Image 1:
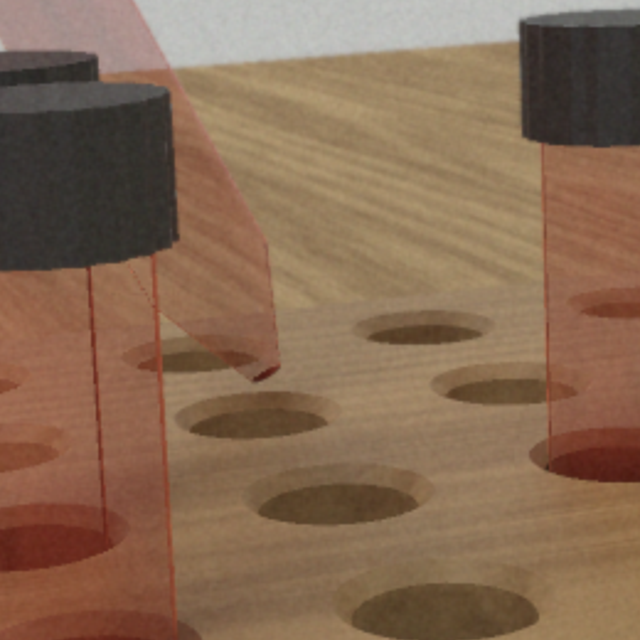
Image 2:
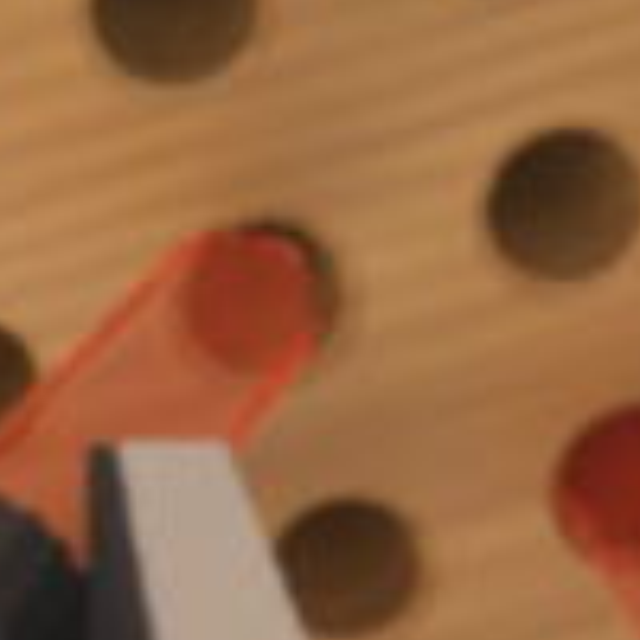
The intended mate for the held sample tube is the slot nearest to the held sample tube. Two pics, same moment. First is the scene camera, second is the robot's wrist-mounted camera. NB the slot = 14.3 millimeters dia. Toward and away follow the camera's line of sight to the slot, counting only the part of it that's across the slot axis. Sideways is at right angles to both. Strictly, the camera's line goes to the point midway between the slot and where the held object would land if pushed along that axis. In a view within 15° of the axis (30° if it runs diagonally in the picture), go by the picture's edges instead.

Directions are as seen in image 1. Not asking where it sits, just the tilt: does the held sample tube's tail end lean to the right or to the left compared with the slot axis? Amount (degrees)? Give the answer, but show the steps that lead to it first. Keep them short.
Tip at (266, 374)
30 mm back along its center line: (125, 124)
If it were straight, that would be at (251, 89)
The difference has a component of 127.8 px to the left
At about 9.84 px/mm, that's 127.8 / 9.84 = 13.0 mm
Its tail end leans asin(13.0 / 30) = 26° that way, so its tip points to the right
So: left, 26°
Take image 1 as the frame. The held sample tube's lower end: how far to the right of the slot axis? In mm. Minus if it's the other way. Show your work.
Tip at (266, 374), slot at (258, 414)
Gap along the axis ≈ 2.7 mm
Pushed straight in, it lands at (267, 399)
Its miss has a component of 9.8 px to the right
Scale that way ≈ 9.68 px/mm
Offset = 9.8 / 9.68 = 1.0 mm
So: +1.0
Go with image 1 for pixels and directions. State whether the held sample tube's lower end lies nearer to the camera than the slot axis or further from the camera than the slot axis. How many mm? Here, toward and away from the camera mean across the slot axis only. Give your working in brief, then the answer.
Image 1: tip at (266, 374), slot at (258, 414)
Image 2: tip at (280, 257), slot at (265, 305)
Let g be the gap along the axis, d the offset away from image 1's camera, and s the offset to the right in image 1
s ≈ 1.0 mm
In image 1 it looks 4.1 mm out along the axis: 0.96 g + 0.27 d = 4.1
In image 2 it looks -3.3 mm out along the axis: 0.38 g - 0.88 d + 0.28 s = -3.3
Solving: g = 2.8 mm, d = 5.3 mm
So: further, 5.3 mm
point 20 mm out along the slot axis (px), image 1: (248, 221)
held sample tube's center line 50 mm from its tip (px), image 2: (51, 517)
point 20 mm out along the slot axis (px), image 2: (300, 397)
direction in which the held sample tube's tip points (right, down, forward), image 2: [0.36, -0.29, 0.89]
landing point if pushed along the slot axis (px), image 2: (275, 247)
